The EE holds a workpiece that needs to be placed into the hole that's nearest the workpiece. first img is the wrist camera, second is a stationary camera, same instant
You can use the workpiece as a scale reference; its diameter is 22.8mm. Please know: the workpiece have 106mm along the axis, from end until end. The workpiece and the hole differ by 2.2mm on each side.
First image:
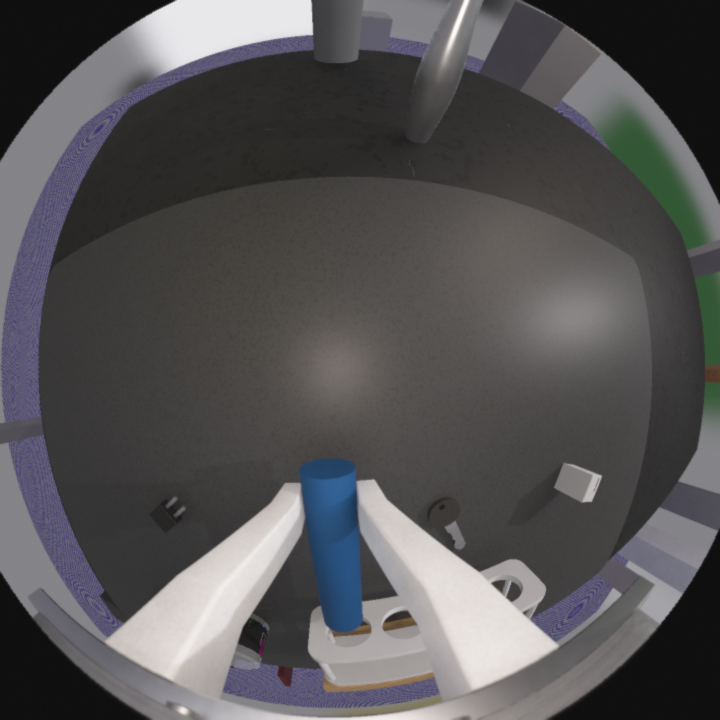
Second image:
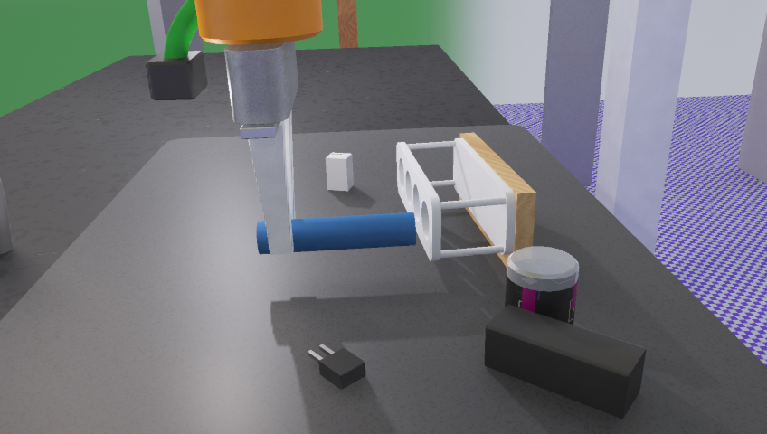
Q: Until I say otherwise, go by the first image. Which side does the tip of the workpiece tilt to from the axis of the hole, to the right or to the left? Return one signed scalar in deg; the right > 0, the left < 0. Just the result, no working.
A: -4
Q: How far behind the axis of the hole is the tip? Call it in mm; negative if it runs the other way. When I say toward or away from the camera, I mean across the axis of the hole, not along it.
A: 5
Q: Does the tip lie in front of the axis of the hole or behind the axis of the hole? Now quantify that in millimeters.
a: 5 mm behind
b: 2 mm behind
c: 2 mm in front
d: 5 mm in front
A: a
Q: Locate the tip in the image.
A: (343, 618)
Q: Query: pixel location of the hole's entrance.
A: (348, 630)
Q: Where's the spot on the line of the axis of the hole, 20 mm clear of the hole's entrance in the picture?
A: (343, 614)
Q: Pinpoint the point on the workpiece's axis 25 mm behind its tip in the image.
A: (340, 595)
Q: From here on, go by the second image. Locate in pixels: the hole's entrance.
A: (425, 220)
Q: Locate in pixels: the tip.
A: (414, 228)
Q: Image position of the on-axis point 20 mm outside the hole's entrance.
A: (396, 222)
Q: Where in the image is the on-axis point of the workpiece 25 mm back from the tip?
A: (378, 230)
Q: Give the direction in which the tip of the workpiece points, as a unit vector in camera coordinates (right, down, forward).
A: [1.00, -0.06, 0.05]
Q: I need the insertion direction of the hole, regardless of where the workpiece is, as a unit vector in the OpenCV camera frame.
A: [0.99, -0.08, 0.12]
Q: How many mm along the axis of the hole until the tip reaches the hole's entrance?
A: 8 mm
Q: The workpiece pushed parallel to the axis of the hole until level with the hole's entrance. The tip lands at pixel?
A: (425, 227)
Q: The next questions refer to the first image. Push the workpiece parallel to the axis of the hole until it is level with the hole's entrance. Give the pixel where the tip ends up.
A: (345, 624)
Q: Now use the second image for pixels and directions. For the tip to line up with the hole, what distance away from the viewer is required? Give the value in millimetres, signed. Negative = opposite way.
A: 0
